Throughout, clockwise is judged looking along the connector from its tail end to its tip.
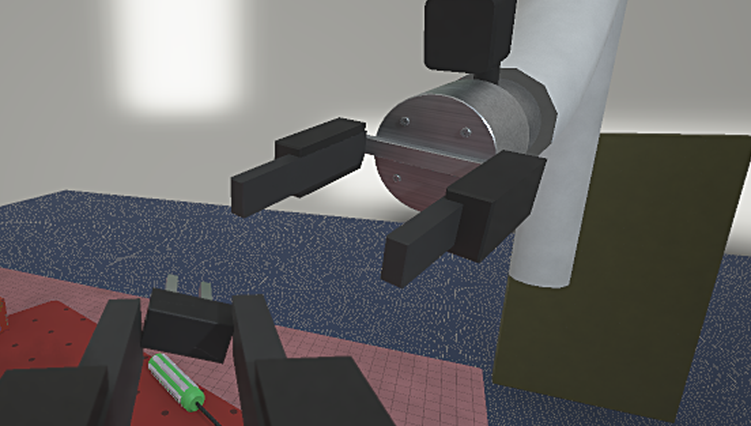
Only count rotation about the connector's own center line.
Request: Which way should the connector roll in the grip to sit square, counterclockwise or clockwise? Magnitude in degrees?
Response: Counterclockwise, 16°
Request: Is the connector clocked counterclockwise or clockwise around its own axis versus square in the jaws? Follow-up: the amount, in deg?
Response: Clockwise, 16°
